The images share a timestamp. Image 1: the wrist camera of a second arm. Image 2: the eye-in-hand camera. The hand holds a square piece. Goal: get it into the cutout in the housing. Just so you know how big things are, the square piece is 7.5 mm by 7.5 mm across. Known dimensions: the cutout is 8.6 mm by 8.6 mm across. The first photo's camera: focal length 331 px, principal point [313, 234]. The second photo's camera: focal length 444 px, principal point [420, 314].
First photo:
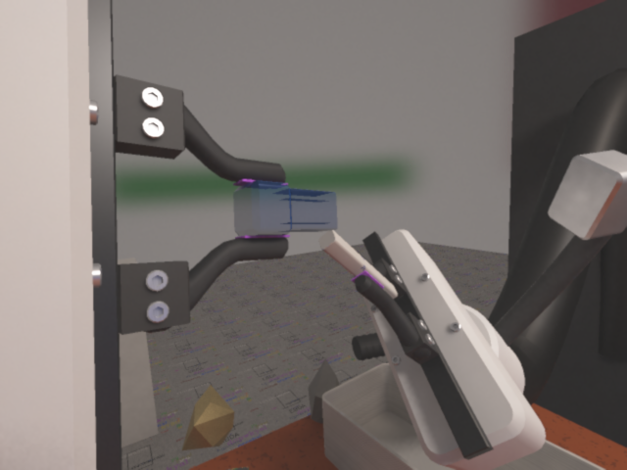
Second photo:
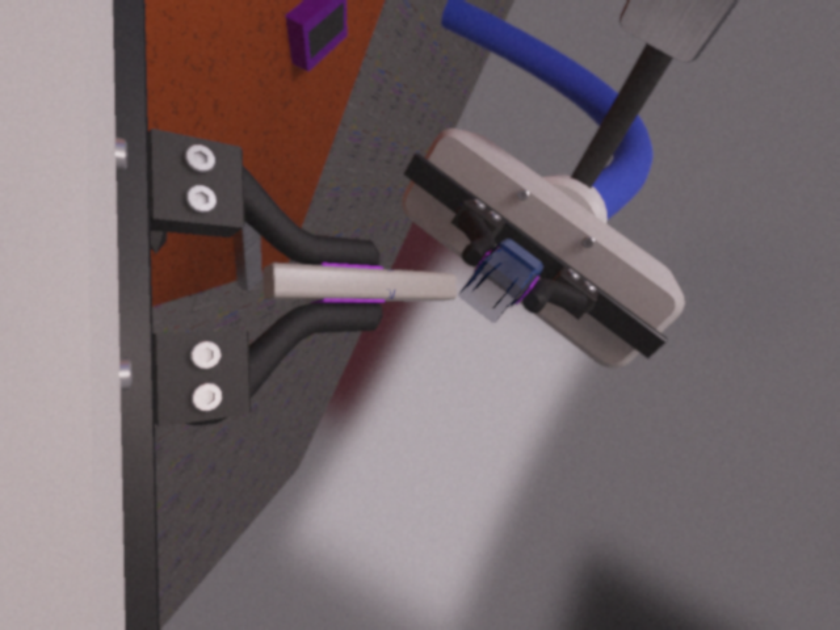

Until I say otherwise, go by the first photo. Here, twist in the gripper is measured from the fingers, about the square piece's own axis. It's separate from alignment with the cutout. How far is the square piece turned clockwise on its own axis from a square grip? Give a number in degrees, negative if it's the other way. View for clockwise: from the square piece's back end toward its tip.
0
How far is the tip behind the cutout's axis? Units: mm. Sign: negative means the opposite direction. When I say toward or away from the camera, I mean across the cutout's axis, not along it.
+4.1
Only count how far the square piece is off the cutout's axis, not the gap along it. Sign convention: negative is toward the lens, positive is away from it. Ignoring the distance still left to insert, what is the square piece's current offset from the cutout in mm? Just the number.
4.1
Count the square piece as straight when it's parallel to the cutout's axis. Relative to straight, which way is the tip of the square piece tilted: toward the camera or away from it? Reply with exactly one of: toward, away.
toward
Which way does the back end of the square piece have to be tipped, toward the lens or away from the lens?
Toward the lens
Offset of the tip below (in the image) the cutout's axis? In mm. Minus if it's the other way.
+10.4
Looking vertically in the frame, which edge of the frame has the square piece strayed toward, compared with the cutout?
The bottom edge
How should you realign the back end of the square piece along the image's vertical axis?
Tilt it up
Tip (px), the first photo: [326, 239]
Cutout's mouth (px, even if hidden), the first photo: [324, 212]
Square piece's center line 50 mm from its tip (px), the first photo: [386, 291]
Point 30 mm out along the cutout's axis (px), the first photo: [378, 214]
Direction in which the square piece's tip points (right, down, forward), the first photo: [-0.61, -0.53, -0.59]
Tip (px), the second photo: [448, 287]
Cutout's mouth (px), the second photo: [488, 292]
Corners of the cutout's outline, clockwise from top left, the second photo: [485, 272], [509, 290], [492, 312], [469, 294]
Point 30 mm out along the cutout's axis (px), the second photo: [457, 324]
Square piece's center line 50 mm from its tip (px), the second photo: [279, 282]
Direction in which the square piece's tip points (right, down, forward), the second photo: [0.80, -0.01, 0.61]
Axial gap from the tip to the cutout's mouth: 4.4 mm
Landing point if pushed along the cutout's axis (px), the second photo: [453, 284]
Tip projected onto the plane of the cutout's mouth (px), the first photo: [318, 239]
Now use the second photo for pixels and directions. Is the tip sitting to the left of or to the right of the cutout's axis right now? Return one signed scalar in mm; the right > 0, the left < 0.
-11.1
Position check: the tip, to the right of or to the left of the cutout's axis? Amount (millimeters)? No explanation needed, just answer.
Left, 11.1 mm
